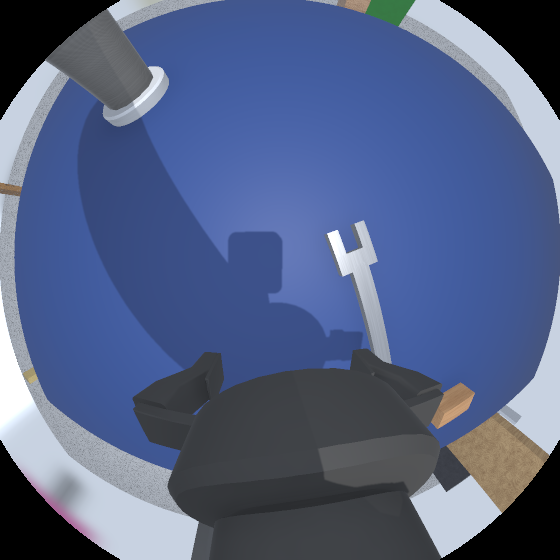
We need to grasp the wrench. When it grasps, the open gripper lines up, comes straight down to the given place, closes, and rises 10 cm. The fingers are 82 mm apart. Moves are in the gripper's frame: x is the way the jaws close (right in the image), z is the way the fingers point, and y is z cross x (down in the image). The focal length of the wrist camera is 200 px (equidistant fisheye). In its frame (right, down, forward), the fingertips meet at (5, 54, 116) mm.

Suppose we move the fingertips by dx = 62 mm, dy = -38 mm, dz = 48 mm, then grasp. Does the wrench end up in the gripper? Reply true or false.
true

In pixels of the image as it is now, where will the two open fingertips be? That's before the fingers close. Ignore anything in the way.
(309, 293) and (394, 291)
